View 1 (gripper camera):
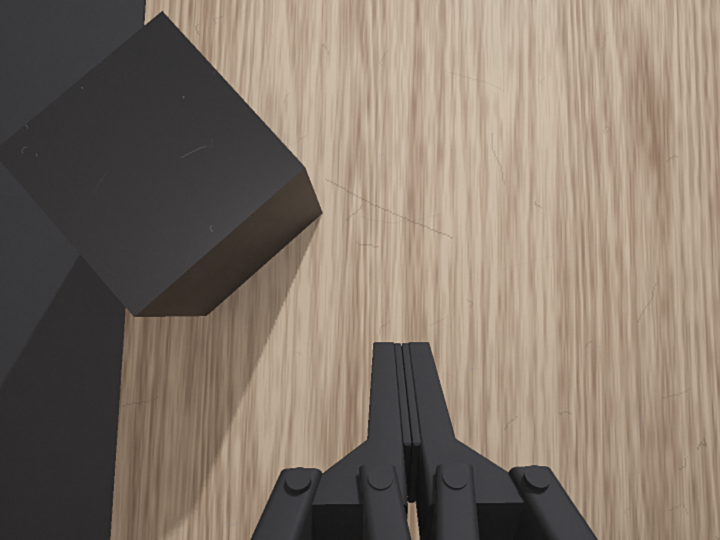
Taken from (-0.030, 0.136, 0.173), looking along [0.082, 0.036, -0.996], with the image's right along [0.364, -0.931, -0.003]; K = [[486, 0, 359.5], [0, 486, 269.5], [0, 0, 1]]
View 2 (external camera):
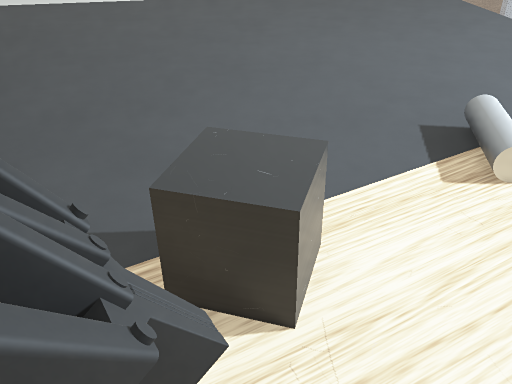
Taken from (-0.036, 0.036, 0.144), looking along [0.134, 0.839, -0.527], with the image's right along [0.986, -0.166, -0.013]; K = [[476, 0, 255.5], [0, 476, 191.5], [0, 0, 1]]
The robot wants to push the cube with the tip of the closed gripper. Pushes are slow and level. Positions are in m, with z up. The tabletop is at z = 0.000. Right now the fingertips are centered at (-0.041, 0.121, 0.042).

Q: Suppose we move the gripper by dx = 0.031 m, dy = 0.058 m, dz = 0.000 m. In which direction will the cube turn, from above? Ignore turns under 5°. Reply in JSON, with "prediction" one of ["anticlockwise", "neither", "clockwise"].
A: {"prediction": "anticlockwise"}
